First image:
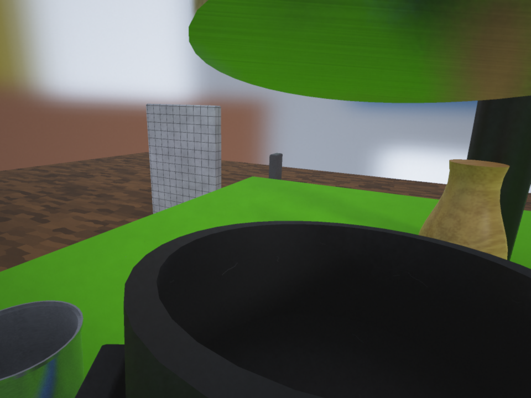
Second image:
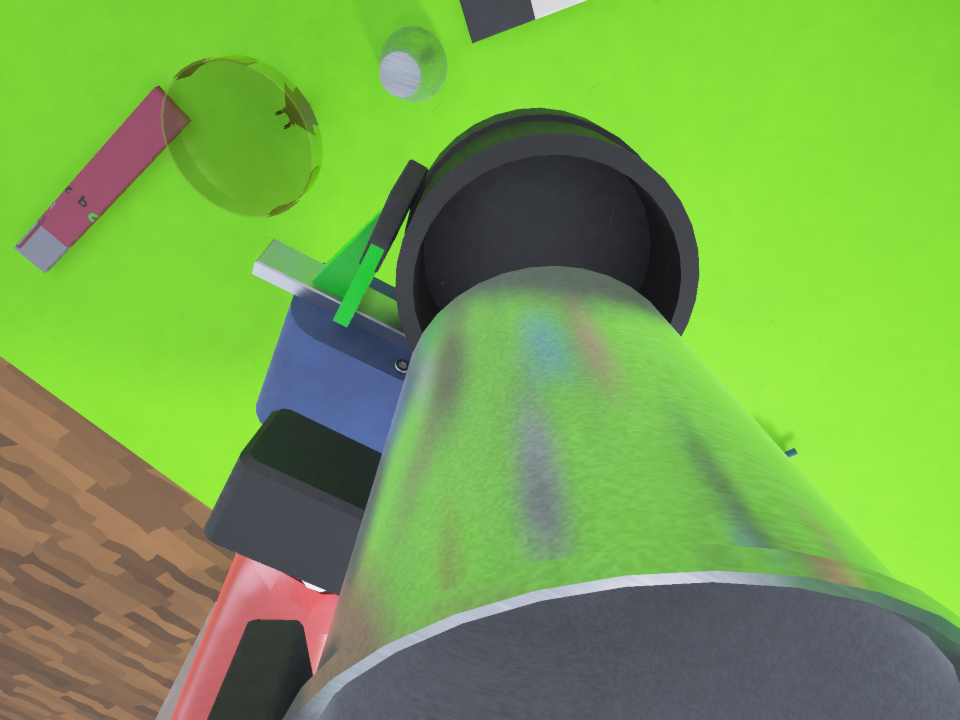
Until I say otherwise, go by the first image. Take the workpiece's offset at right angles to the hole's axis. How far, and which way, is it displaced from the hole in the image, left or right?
4.3 mm right
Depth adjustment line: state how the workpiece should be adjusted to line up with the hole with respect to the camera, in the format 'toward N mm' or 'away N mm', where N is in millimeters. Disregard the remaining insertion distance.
away 7.8 mm
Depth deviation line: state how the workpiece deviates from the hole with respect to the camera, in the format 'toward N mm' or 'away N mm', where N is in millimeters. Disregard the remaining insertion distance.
toward 7.8 mm
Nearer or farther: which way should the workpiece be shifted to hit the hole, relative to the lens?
Farther
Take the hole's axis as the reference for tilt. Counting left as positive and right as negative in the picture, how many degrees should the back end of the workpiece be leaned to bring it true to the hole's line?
2°
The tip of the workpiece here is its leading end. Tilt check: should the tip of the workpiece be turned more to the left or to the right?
right
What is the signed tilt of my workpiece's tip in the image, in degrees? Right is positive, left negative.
-2°
